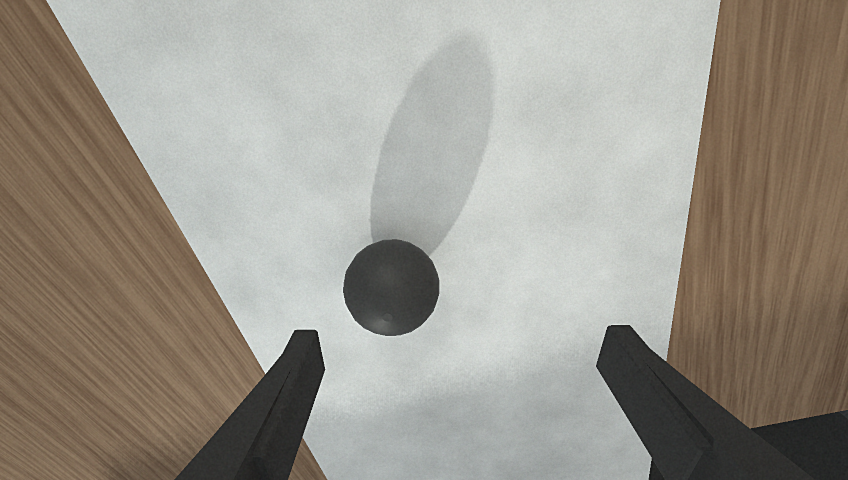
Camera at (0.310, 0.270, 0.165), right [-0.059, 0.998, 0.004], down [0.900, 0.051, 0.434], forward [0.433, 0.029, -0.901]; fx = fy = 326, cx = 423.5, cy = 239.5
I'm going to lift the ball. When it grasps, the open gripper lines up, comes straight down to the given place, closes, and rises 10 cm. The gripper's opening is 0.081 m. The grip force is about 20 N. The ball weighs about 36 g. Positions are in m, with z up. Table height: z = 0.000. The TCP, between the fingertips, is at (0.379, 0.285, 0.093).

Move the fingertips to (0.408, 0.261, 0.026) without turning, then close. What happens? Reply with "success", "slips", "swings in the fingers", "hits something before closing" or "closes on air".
success
